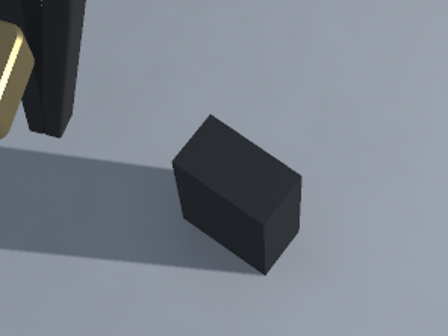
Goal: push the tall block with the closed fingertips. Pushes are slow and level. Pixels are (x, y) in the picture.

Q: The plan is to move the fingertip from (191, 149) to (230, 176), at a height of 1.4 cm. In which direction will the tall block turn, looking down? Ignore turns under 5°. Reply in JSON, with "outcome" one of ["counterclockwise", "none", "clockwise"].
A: {"outcome": "clockwise"}
